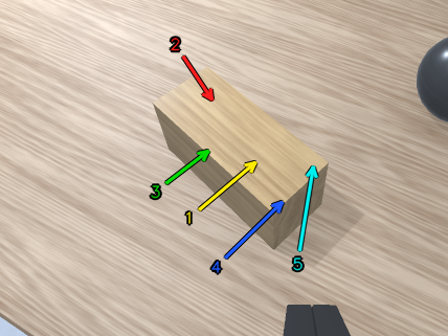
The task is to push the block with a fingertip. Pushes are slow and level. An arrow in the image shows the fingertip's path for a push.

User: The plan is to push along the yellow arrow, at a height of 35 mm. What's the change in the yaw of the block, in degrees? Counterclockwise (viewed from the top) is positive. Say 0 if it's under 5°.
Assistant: 27
